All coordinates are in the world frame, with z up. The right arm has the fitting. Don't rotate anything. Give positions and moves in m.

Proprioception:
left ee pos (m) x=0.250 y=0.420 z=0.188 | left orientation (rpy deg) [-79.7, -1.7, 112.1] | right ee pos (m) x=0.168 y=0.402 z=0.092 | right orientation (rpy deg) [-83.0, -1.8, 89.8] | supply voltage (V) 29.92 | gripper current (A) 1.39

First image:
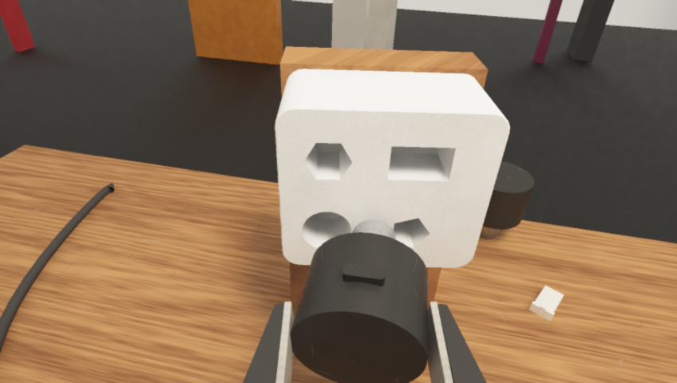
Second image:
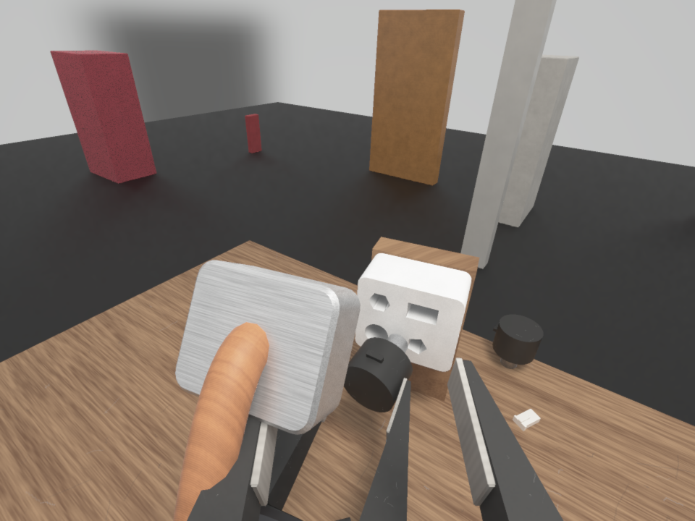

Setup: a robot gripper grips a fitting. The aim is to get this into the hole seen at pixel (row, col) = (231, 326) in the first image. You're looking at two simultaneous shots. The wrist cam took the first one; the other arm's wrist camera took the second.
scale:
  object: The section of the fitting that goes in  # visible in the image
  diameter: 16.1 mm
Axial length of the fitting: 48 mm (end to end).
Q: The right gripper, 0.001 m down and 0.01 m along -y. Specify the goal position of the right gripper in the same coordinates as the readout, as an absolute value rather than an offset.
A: x=0.168 y=0.392 z=0.091

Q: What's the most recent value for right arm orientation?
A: [-83.0, -1.8, 89.8]
